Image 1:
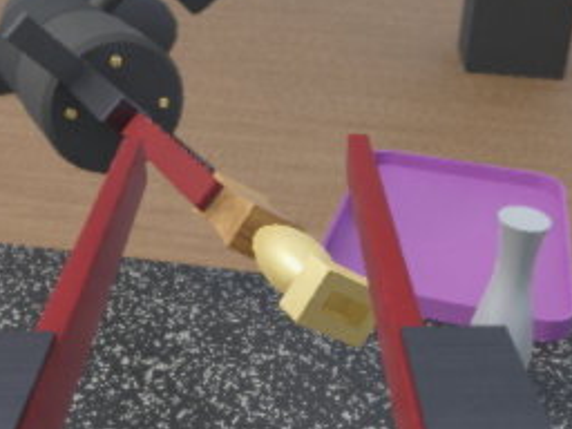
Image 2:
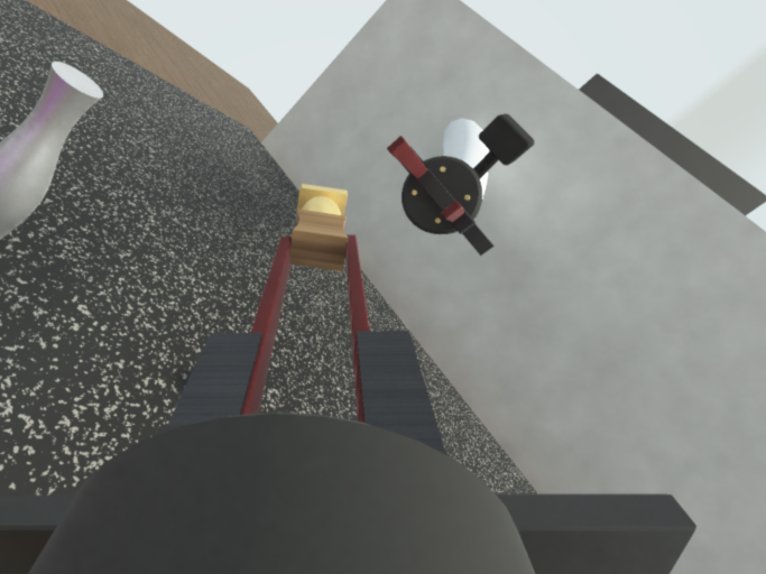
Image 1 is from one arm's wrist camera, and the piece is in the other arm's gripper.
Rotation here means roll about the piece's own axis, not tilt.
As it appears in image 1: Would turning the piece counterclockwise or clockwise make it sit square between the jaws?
Clockwise
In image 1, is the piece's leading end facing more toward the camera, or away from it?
Toward
